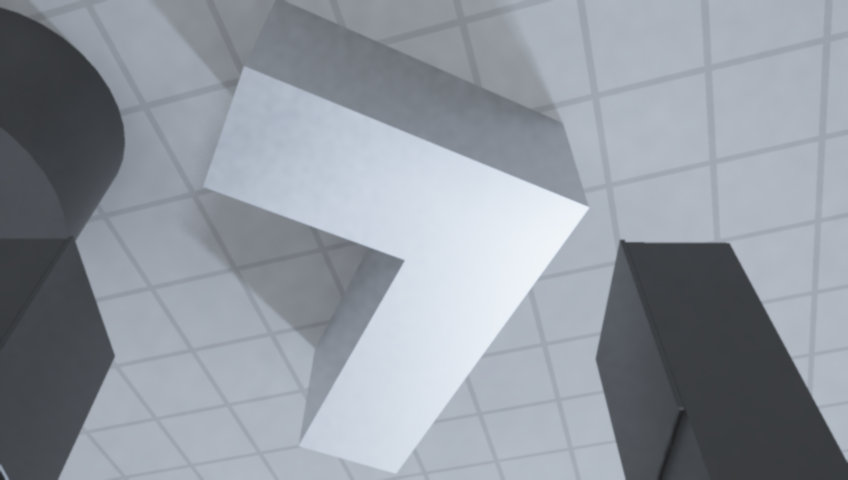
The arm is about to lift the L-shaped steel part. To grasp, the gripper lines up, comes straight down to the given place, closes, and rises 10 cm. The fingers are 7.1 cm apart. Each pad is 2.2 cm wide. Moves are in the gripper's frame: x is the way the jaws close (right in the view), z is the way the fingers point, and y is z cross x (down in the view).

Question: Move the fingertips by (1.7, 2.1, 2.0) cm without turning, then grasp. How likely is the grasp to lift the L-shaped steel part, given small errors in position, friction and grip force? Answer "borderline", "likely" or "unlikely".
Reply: unlikely

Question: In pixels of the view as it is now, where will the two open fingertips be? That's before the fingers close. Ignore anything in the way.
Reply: (259, 313) and (661, 316)

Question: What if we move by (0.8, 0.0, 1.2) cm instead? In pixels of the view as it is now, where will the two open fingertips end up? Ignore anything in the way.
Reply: (175, 249) and (644, 251)

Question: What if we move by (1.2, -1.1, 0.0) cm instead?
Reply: (167, 233) and (714, 237)

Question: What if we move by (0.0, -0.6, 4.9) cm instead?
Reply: (180, 102) and (561, 105)

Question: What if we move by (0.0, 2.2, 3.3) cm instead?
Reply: (187, 273) and (556, 275)
